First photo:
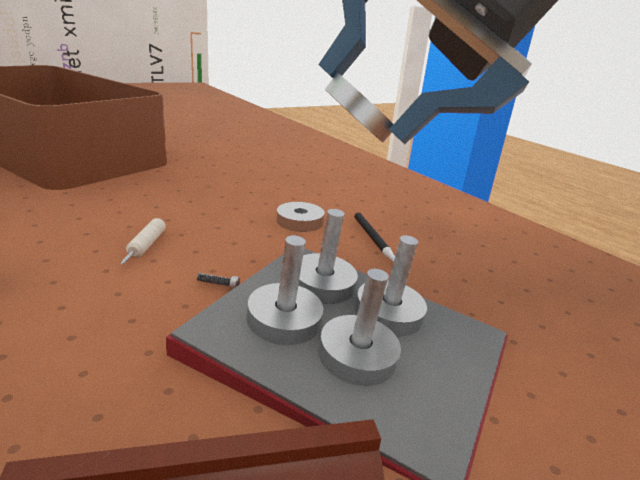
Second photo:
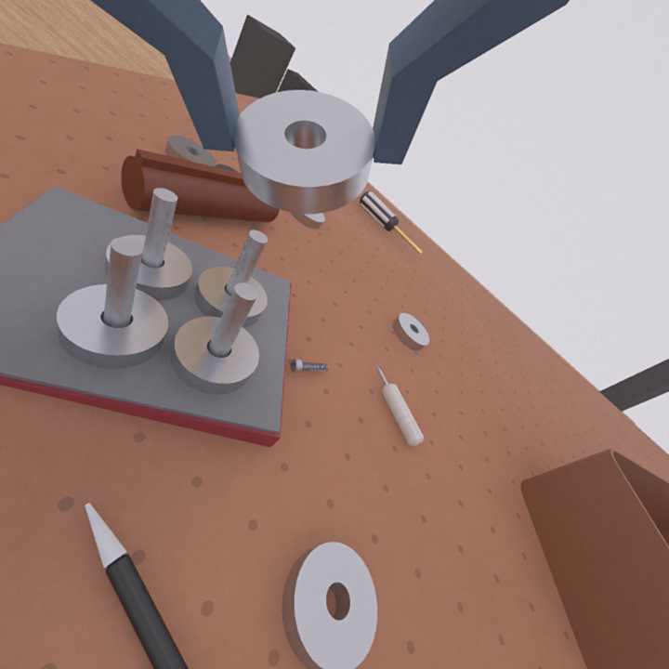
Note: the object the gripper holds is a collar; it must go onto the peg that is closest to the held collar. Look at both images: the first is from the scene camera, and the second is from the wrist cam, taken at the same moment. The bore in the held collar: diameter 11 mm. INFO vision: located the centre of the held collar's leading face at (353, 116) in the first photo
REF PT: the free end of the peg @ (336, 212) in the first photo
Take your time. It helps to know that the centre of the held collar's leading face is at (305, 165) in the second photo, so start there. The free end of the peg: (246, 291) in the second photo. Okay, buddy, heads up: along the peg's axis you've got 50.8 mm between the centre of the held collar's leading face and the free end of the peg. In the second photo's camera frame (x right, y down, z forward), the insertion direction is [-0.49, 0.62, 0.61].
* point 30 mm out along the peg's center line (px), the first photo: (346, 157)
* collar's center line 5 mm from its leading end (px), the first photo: (361, 107)
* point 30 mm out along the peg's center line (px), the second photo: (277, 226)
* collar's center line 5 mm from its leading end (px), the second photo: (305, 149)
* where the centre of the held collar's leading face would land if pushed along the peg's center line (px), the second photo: (246, 289)
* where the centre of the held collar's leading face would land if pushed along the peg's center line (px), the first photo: (335, 213)
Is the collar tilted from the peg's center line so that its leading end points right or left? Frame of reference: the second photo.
right
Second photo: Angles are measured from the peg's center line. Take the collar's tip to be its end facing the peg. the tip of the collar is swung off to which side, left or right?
right
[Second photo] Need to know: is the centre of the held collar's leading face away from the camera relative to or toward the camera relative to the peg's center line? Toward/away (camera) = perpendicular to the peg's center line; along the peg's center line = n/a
away
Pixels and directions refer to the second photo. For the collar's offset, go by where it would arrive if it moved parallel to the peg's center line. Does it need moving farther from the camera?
No.
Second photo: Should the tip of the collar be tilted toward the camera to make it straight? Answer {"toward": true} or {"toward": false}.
{"toward": true}
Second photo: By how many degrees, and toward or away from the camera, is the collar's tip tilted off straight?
26 degrees, away from the camera.
